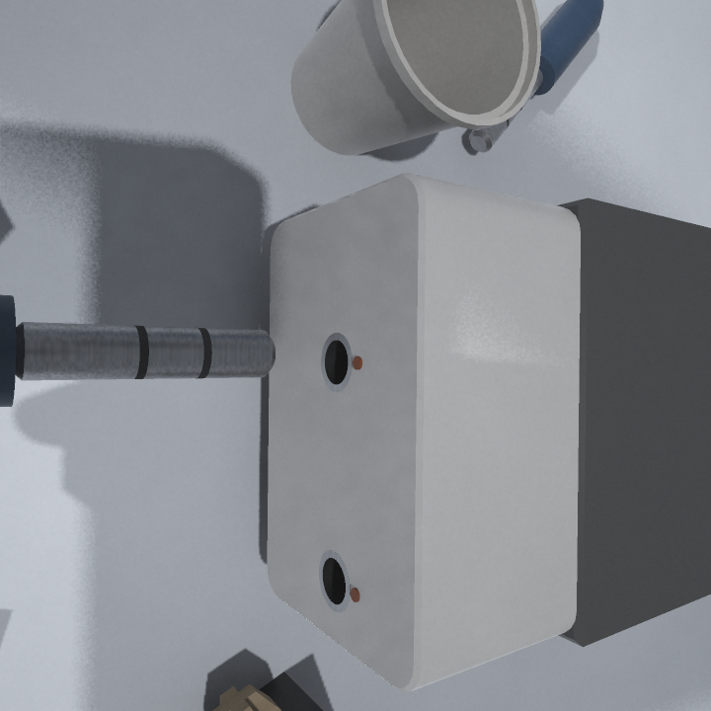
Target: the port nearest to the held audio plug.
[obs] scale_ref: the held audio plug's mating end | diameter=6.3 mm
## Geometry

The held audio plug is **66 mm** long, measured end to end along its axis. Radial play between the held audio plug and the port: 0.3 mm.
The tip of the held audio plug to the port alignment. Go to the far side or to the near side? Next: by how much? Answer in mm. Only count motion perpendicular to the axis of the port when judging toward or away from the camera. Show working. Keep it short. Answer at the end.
Leading end at [268, 353], port at [336, 362]
Gap along the axis ≈ 14.1 mm
Pushed straight in, it lands at [356, 354]
Its miss has a component of 19.8 px to the near side
Scale that way ≈ 3.55 px/mm
Offset = 19.8 / 3.55 = 5.6 mm
Final answer: Far side, 5.6 mm

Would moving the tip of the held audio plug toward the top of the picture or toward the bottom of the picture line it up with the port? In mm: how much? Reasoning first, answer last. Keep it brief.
Leading end at [268, 353], port at [336, 362]
Gap along the axis ≈ 14.1 mm
Pushed straight in, it lands at [356, 354]
Its miss has a component of 7.7 px toward the top of the picture
Scale that way ≈ 6.61 px/mm
Offset = 7.7 / 6.61 = 1.2 mm
Final answer: Down, 1.2 mm
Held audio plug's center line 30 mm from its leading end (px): [11, 351]
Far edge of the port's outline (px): [324, 362]
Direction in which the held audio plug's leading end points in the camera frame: [0.84, 0.01, 0.55]
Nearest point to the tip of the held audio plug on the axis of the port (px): [251, 362]
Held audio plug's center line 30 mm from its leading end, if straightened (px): [11, 351]
